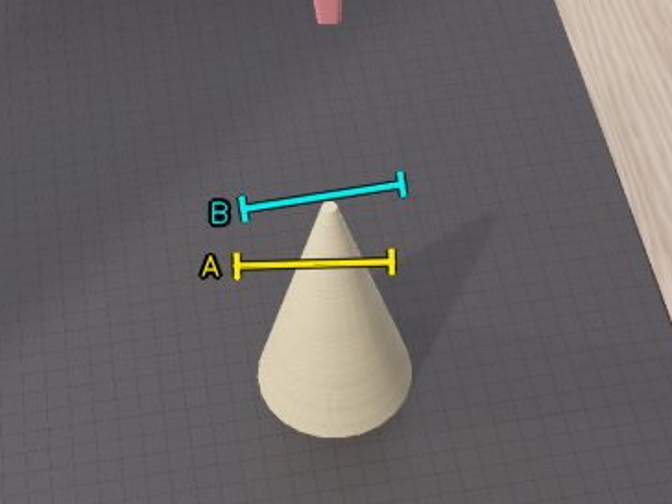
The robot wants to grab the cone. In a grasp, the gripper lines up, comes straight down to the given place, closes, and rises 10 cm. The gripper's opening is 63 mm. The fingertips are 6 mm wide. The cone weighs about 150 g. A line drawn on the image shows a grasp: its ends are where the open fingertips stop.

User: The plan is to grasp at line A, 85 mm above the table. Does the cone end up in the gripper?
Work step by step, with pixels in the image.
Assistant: Open fingertips: (236, 265) and (391, 261)
Way in: clear.
The fingers overlap it by 32 mm from their tips.
Width at the pads: 23 mm
Once gripped, the pads press on it about 15° from head-on.
Weight: about 150 g
Center of mass: (333, 331), 3 mm horizontally from the middle of where it's gripped
The pads can hold that.
Answer: Yes
